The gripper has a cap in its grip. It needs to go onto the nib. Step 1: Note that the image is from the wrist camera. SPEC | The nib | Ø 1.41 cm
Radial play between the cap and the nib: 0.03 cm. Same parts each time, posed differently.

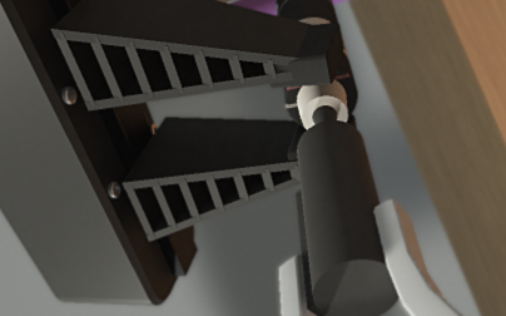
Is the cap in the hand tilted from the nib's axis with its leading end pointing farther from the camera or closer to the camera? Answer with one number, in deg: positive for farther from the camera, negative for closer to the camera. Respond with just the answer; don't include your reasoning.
0
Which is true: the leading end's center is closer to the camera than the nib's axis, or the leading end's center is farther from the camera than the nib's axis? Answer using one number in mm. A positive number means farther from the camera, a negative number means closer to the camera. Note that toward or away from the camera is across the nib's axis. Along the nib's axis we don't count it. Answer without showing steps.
0.0
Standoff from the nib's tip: 9.8 mm

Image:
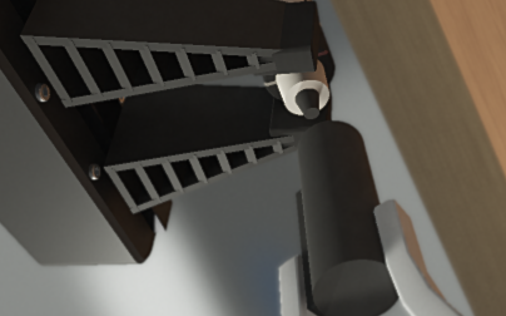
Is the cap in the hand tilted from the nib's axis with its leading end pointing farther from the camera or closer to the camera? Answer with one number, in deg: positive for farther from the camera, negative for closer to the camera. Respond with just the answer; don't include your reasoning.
15
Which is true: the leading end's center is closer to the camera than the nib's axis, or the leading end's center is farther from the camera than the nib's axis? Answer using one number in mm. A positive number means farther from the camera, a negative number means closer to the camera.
-1.9
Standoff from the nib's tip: 16.0 mm

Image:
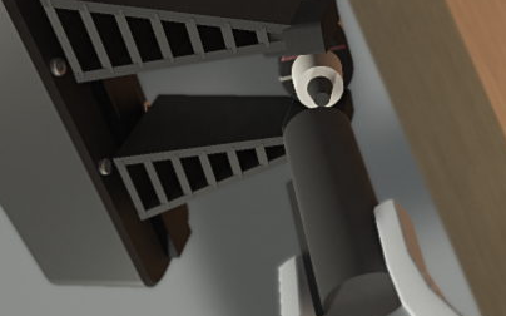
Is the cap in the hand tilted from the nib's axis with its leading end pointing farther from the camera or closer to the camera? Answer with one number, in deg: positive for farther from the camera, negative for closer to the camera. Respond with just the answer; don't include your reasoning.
-10
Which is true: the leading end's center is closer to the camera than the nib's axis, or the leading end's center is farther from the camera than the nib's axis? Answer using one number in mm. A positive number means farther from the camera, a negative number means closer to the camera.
2.7
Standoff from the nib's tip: 11.4 mm

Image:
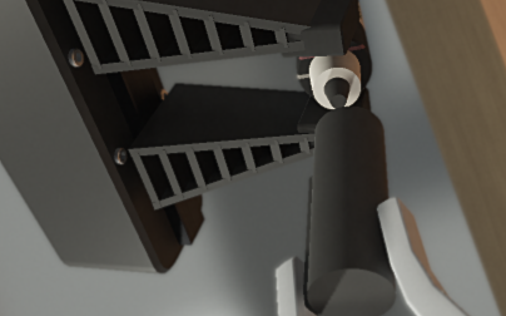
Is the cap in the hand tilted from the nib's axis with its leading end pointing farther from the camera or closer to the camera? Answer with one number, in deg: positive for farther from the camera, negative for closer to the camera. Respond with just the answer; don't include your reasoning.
-4
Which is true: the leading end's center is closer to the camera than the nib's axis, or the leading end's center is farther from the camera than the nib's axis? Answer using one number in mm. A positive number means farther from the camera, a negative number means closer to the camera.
3.4
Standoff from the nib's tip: 9.8 mm

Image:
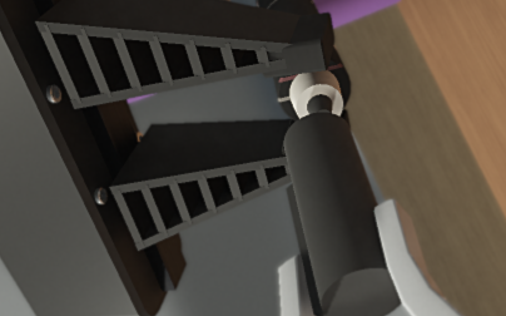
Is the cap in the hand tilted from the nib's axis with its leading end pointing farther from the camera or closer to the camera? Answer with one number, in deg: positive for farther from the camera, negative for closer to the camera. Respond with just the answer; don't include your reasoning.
-10
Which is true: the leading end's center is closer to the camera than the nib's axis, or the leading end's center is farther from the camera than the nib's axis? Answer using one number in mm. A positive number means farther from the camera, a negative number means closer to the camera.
1.3
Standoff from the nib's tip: 8.2 mm

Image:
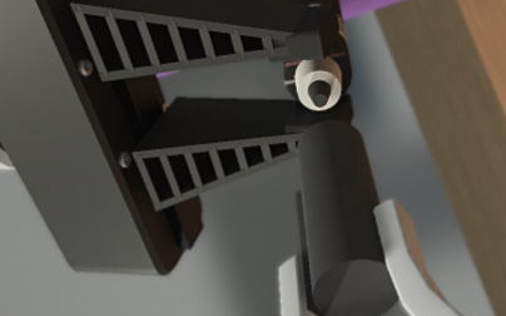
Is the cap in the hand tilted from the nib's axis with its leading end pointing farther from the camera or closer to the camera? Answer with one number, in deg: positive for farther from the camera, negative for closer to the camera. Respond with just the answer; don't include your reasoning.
-2
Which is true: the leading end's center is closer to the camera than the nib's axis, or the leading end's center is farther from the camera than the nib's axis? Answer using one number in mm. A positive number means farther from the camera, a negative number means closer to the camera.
0.6
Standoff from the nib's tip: 25.4 mm

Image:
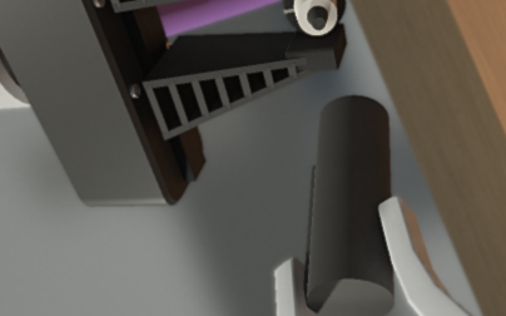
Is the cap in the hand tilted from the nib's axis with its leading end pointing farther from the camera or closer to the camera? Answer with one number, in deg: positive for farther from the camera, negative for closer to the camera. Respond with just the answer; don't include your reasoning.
-12
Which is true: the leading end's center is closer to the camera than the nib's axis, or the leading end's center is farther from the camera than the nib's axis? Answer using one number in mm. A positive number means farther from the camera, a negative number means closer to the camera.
2.2
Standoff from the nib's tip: 57.0 mm

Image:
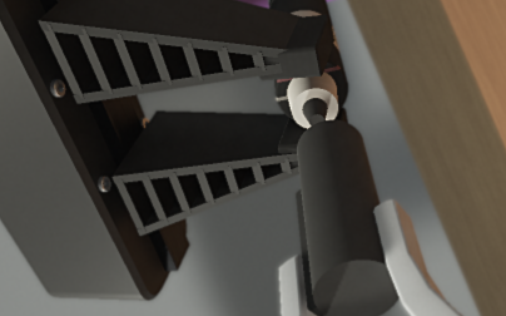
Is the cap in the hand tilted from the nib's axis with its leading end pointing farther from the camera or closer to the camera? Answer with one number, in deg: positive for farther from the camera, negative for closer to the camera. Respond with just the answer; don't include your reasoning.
0
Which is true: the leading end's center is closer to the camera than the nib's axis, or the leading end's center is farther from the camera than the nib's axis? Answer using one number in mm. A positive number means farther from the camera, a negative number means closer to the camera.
2.4
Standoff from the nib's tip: 10.3 mm
